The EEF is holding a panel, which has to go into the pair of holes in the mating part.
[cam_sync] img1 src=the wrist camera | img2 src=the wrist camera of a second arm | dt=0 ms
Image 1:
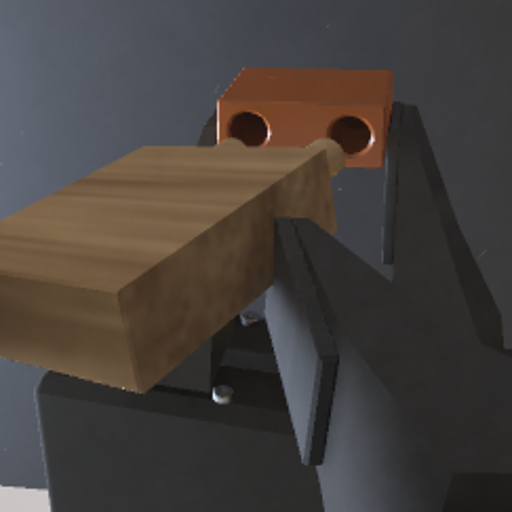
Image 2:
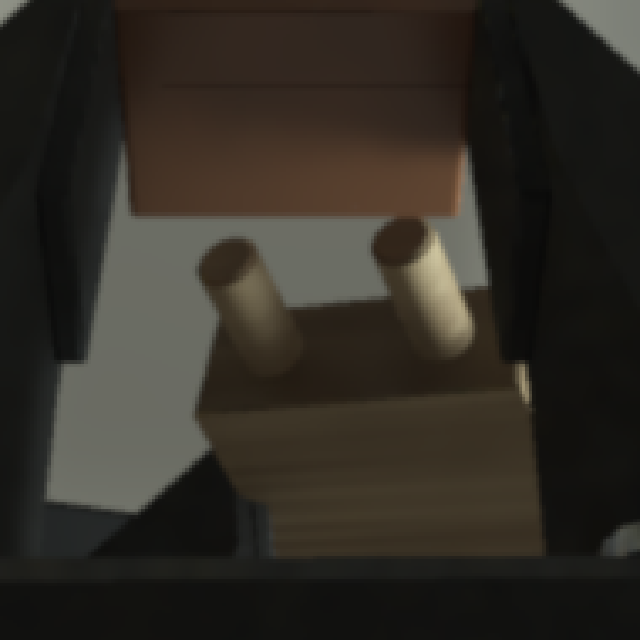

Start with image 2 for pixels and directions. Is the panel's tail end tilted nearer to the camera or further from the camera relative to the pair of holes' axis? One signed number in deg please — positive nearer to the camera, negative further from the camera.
1

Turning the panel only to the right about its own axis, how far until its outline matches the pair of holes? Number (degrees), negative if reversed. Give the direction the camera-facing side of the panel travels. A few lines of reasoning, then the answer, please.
Across its tip, its midline runs from (197, 261) to (432, 233)
Matched to the pair of holes, that would run from (194, 277) to (432, 217)
So it's rolled about 10° to the left
Answer: 10

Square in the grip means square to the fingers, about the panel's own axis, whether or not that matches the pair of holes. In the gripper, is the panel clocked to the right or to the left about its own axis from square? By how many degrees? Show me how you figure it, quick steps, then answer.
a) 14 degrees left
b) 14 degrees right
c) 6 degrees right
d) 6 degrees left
Across its tip, its midline runs from (197, 261) to (432, 233)
Square in the fingers, that would run from (193, 285) to (430, 209)
So it's rolled about 14° to the left
Answer: a

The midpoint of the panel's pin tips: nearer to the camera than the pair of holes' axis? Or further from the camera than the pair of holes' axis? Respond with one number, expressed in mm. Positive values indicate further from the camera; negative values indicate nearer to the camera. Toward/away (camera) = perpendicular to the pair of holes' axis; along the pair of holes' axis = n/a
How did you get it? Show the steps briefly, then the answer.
Image 2: tip at (311, 247), pair of holes at (295, 174)
Image 1: tip at (280, 154), pair of holes at (297, 133)
Let g be the gap along the axis, d the offset away from image 2's camera, and s the offset to the right in image 2
s ≈ 1.7 mm
In image 2 it looks 7.5 mm out along the axis: 0.72 g - 0.69 d + 0.01 s = 7.5
In image 1 it looks 4.7 mm out along the axis: 0.35 g - 0.86 d + 0.37 s = 4.7
Solving: g = 9.6 mm, d = -0.8 mm
Answer: -0.8

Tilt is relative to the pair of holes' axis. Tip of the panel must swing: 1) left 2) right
2

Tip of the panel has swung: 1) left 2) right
1
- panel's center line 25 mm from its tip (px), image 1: (205, 203)
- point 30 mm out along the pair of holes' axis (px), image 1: (269, 193)
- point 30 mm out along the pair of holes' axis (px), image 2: (294, 372)
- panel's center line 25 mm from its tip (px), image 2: (383, 400)
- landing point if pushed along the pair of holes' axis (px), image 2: (312, 180)
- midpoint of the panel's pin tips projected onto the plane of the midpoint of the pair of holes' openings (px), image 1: (288, 137)

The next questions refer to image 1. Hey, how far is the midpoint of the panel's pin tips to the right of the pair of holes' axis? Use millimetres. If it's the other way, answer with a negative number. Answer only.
-1.2

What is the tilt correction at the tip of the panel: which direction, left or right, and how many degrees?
Left, 17°
